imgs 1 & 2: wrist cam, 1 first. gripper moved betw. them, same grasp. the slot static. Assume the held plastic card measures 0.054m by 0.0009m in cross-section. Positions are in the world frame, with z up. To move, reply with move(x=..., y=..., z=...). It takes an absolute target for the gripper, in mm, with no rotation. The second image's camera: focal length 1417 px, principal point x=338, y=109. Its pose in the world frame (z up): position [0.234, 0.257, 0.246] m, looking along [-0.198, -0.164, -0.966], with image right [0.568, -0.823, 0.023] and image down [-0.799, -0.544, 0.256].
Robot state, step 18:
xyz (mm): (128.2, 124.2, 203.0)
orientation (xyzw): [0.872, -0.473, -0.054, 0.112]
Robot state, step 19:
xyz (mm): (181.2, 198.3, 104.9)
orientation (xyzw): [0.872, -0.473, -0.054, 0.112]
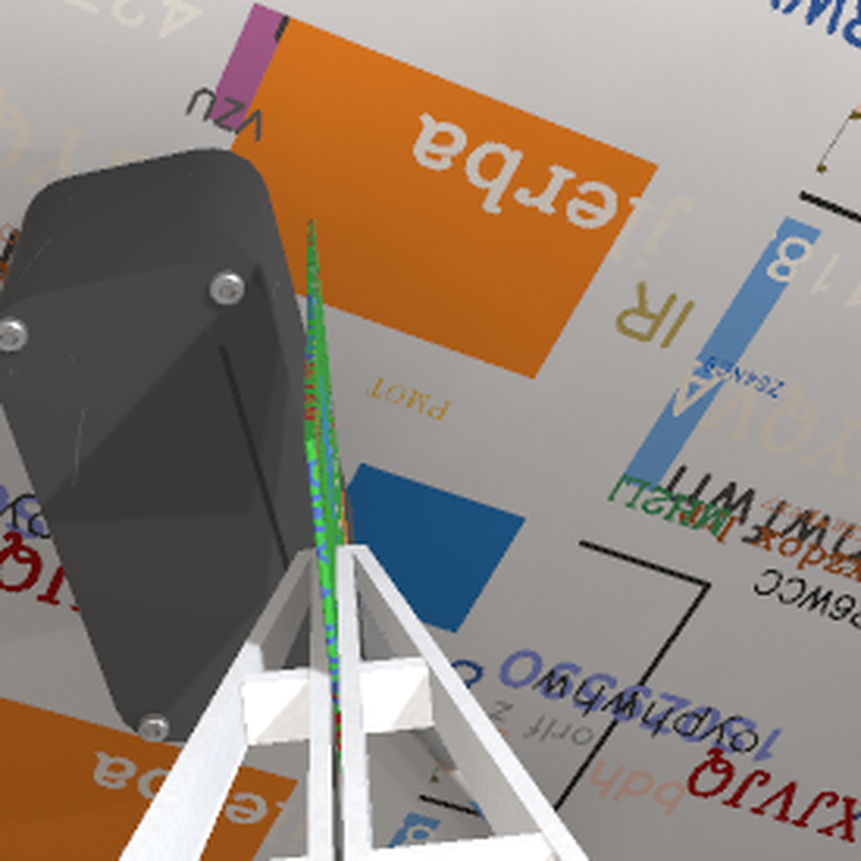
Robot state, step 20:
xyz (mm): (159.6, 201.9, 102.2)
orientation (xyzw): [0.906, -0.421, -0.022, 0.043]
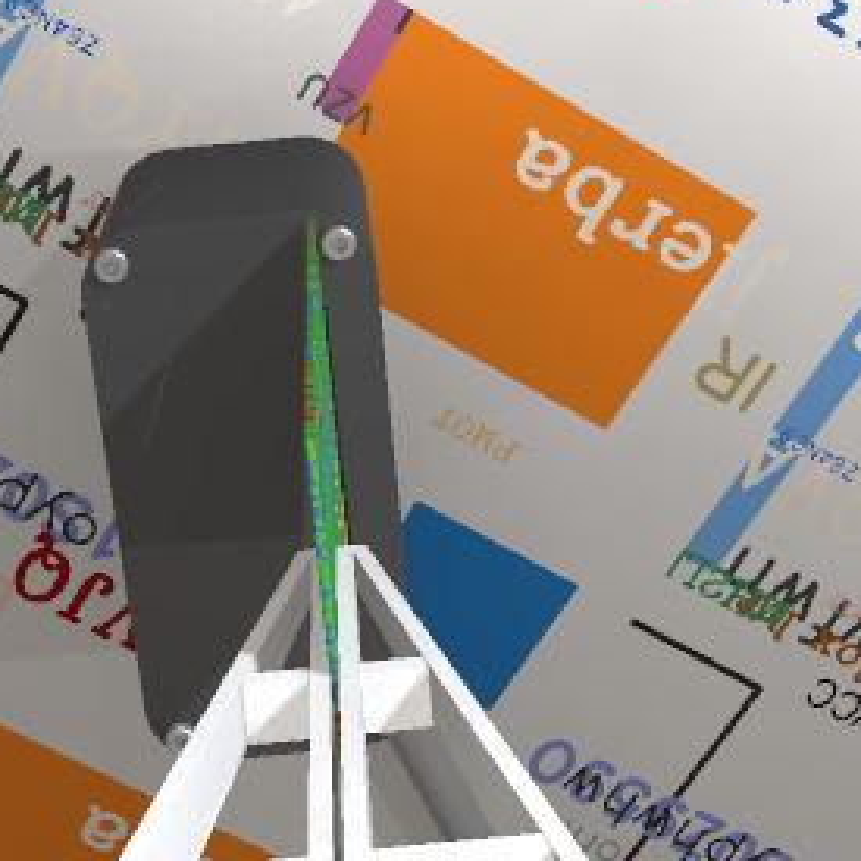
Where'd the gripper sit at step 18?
(128.2, 124.2, 203.0)
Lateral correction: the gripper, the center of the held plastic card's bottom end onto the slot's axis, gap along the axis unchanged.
move(x=148.2, y=191.9, z=102.2)
